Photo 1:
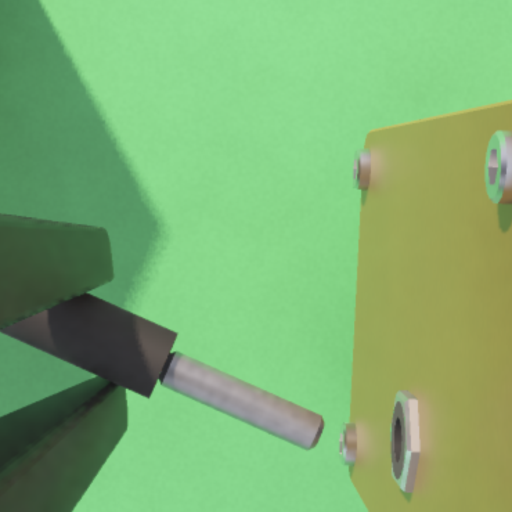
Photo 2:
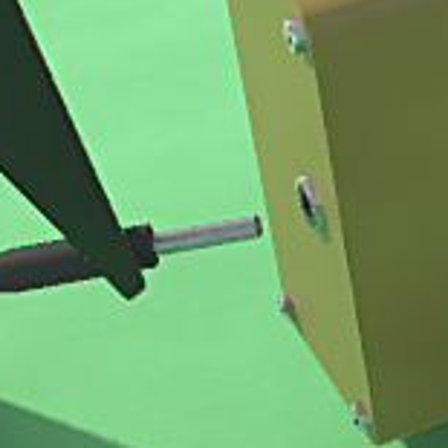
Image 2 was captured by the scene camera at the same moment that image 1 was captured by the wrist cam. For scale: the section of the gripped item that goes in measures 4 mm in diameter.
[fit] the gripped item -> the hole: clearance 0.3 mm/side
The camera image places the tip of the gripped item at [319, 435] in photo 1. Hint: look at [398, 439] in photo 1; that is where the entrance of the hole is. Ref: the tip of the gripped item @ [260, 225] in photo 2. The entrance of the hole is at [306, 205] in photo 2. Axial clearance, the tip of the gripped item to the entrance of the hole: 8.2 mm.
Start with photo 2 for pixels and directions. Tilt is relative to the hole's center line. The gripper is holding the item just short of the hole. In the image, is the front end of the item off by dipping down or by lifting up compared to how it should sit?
down
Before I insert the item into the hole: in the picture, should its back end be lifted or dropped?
Dropped
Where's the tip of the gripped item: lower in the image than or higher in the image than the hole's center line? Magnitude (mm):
0.8 mm lower
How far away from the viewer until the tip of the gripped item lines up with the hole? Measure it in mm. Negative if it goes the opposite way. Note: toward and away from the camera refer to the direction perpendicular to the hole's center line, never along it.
-0.5
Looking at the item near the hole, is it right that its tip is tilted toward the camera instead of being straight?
Yes
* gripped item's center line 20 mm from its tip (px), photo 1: [146, 358]
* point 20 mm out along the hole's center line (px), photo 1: [208, 431]
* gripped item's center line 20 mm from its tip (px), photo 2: [140, 247]
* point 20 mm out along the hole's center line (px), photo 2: [191, 243]
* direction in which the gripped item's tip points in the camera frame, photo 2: [0.98, -0.18, 0.06]
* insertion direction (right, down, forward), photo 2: [0.87, -0.29, 0.39]
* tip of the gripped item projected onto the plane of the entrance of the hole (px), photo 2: [307, 210]
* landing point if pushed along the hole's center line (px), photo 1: [396, 438]
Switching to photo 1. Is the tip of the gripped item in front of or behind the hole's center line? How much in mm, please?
0.9 mm behind
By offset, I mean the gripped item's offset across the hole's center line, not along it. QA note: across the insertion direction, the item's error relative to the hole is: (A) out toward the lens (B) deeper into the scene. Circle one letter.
B
